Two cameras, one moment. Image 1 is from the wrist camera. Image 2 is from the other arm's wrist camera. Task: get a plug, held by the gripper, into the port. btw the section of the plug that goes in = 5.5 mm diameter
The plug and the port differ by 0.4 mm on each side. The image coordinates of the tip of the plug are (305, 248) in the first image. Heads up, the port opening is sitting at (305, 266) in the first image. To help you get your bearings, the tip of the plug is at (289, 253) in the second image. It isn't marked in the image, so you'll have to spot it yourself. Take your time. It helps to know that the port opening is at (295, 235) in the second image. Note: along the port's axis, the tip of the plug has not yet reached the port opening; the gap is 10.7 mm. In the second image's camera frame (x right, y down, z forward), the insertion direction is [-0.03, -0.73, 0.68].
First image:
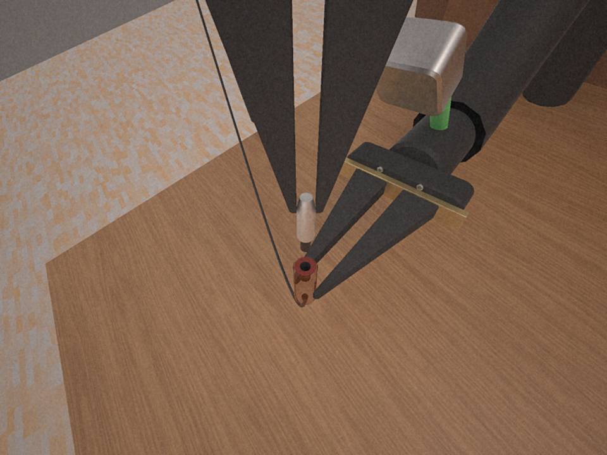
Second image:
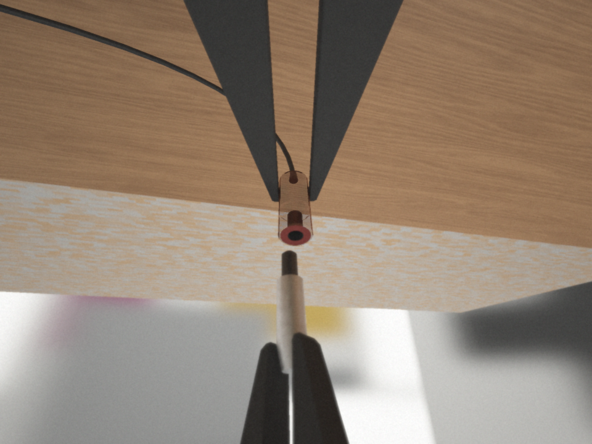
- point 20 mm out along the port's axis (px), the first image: (305, 243)
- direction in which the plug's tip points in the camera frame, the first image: [0.00, 0.65, 0.76]
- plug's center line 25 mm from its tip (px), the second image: (291, 324)
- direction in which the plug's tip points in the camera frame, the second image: [-0.04, -0.74, 0.67]
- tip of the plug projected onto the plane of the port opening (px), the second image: (288, 230)
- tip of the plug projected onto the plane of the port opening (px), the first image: (305, 260)
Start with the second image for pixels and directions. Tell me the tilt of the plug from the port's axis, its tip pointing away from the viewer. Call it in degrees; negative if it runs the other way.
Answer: -1
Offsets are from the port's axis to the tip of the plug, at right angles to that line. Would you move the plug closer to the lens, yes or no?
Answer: No
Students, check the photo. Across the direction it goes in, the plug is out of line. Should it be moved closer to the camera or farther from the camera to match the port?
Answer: Farther
